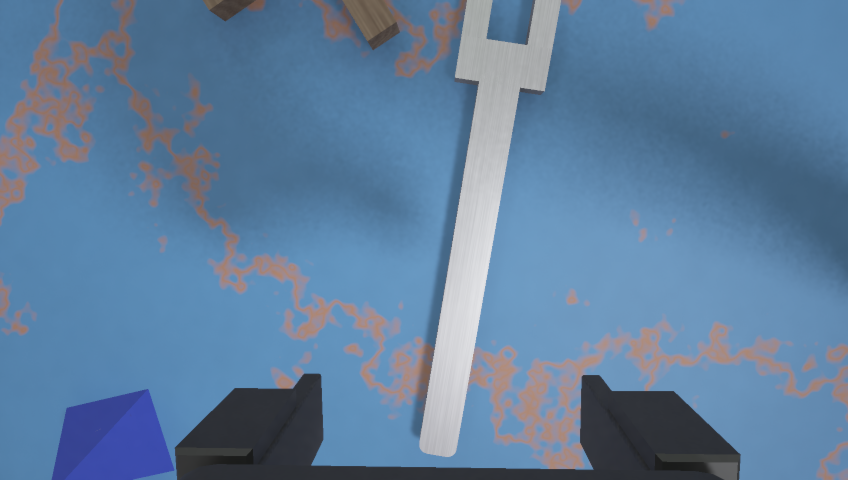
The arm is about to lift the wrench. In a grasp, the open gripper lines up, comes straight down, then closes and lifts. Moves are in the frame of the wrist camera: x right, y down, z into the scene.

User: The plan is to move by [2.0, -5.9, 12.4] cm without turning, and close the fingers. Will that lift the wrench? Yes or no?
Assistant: Yes

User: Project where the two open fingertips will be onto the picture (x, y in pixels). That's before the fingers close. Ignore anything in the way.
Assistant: [405, 220] and [546, 219]
